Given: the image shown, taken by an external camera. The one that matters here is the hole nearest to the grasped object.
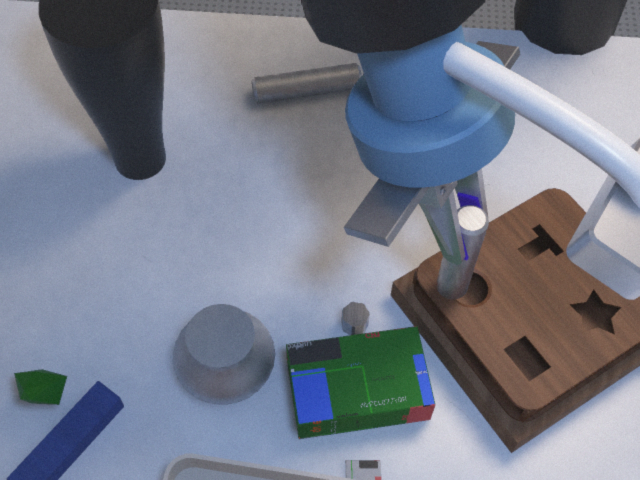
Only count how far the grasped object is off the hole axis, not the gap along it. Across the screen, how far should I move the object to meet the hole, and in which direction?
10.2 mm to the right
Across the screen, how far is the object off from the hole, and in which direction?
10.2 mm to the left
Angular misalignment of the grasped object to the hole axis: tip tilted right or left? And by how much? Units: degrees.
0°
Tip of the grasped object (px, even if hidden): (451, 286)
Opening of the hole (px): (469, 287)
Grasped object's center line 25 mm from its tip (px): (457, 266)
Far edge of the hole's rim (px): (474, 271)
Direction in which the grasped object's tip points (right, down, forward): [-0.01, 0.50, 0.86]
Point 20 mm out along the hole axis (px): (474, 271)
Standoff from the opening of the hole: 0.2 mm
